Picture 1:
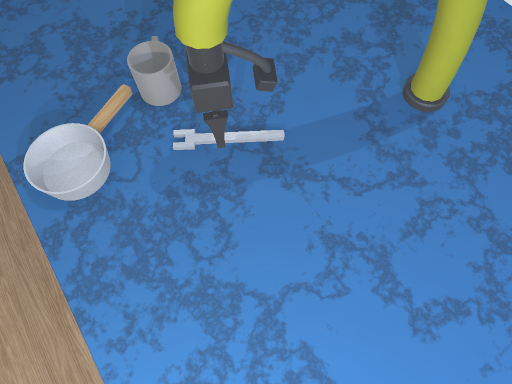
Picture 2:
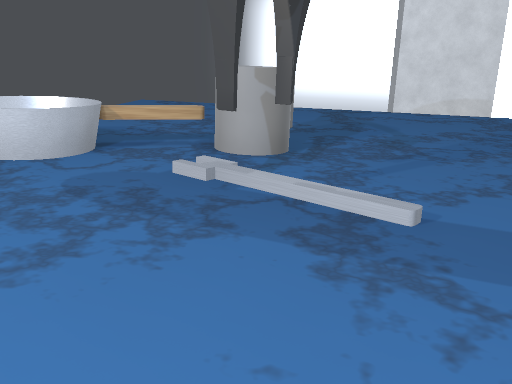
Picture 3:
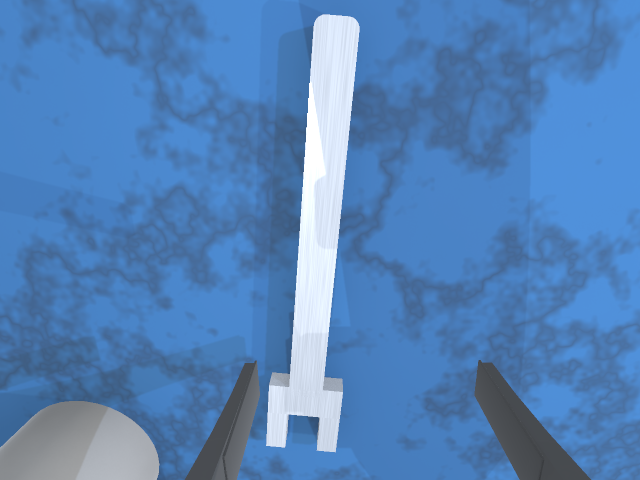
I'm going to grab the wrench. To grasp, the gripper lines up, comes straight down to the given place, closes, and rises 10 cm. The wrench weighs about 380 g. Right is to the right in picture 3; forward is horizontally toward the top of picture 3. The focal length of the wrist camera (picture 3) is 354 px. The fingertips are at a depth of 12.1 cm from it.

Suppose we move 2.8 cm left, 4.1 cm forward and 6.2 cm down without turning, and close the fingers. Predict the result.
It's held firmly, and lifts cleanly.
